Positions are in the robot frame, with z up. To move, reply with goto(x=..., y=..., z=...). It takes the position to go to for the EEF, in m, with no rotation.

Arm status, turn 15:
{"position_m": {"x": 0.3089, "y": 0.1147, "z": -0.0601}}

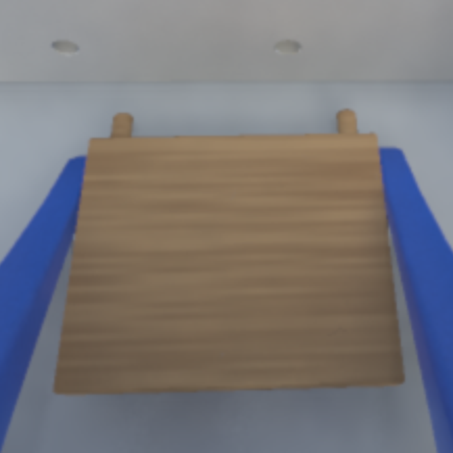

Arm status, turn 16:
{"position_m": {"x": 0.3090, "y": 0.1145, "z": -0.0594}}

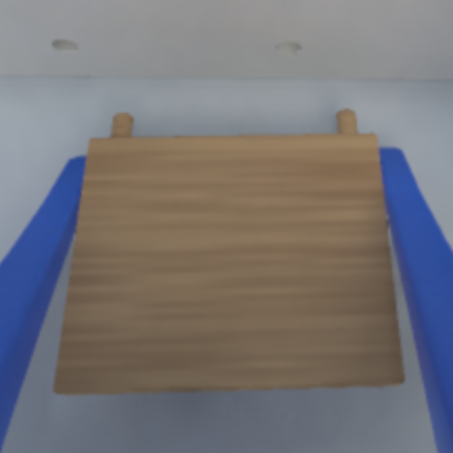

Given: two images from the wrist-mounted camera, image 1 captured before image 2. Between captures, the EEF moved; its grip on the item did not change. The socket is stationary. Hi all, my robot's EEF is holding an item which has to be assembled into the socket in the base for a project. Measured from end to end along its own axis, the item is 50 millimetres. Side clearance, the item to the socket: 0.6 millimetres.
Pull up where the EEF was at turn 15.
{"x": 0.3089, "y": 0.1147, "z": -0.0601}
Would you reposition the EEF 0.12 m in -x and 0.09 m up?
goto(x=0.1890, y=0.1145, z=0.0306)
